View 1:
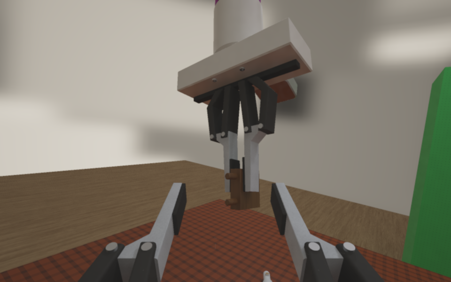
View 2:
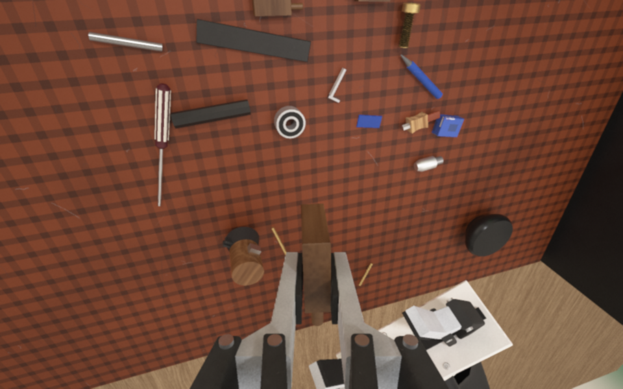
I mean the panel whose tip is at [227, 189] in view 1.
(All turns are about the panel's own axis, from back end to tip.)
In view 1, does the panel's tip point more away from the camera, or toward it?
toward

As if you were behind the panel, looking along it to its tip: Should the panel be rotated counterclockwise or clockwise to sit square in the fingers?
clockwise

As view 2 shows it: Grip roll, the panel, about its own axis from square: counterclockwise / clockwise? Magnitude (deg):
3 degrees counterclockwise

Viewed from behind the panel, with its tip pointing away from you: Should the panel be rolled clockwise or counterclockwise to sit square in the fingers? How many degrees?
3 degrees clockwise
